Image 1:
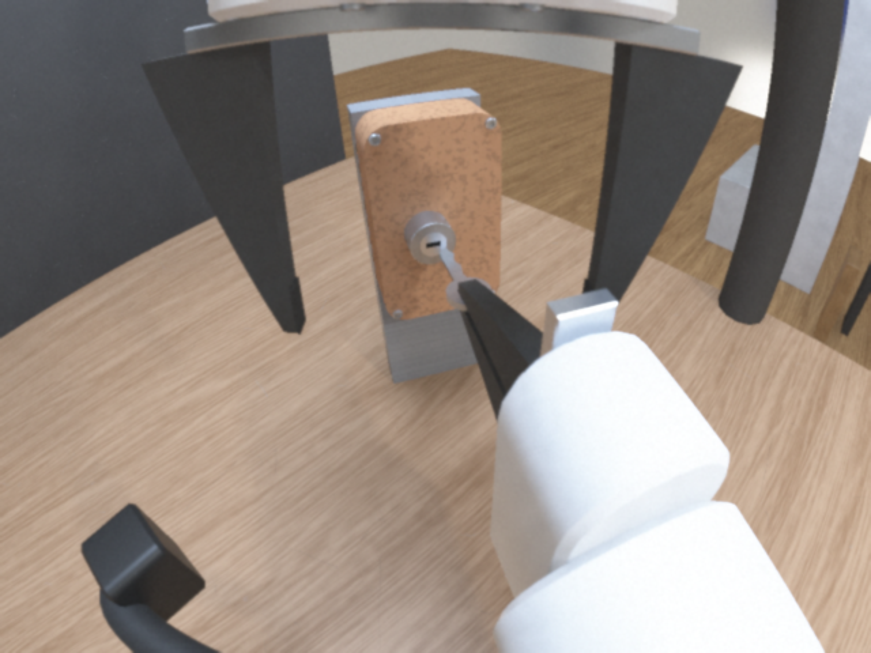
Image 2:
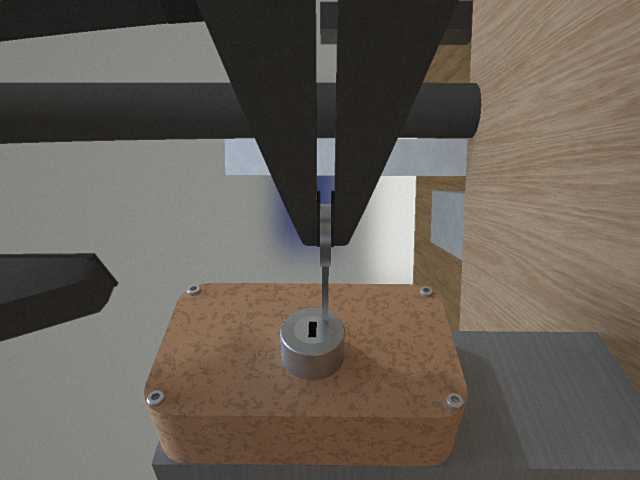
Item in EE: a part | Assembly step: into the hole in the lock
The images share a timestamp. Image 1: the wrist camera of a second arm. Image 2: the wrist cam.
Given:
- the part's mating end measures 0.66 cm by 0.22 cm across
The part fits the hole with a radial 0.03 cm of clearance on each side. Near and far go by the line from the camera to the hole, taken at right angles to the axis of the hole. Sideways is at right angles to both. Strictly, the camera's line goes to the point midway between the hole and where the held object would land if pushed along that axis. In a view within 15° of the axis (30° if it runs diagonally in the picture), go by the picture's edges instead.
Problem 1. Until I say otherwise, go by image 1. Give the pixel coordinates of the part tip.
(444, 250)

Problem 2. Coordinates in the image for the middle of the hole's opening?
(433, 244)

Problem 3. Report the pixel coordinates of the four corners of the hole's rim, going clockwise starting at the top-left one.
(425, 243), (440, 240), (441, 245), (426, 248)

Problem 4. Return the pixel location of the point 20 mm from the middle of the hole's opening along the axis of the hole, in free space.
(446, 267)

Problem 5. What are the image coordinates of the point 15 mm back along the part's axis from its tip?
(454, 267)

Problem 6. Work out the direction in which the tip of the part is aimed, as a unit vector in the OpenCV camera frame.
[-0.27, -0.62, 0.74]

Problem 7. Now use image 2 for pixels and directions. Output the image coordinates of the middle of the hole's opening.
(312, 329)

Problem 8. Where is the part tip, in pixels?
(325, 318)

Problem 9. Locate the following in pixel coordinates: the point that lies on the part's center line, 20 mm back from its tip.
(325, 274)

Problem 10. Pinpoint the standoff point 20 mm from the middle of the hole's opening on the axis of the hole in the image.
(311, 284)

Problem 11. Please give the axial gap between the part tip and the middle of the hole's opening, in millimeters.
0 mm

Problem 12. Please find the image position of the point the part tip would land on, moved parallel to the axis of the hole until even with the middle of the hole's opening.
(325, 319)

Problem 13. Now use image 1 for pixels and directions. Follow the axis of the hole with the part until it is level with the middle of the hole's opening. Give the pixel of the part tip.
(444, 250)

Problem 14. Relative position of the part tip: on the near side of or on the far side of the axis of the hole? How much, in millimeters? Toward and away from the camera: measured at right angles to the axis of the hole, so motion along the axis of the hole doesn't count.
Far side, 6 mm

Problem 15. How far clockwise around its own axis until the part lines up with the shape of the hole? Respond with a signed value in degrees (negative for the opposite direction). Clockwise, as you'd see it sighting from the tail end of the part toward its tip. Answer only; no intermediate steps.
0

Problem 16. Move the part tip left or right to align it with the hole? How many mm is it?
Left, 3 mm

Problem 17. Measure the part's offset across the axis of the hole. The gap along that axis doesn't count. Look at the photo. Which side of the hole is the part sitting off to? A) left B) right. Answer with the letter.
B

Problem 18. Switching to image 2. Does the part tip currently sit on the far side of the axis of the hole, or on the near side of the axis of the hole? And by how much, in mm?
Far side, 5 mm

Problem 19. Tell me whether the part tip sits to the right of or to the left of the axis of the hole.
Right

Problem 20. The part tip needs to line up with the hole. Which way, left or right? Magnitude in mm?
Left, 4 mm
